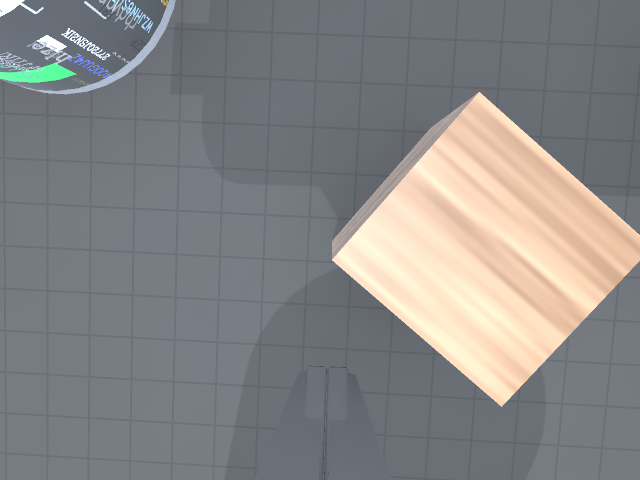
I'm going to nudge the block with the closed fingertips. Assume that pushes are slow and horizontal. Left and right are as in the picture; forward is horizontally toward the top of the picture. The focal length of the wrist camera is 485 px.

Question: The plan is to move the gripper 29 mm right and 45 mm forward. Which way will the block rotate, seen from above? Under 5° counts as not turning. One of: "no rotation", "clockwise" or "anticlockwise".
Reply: clockwise
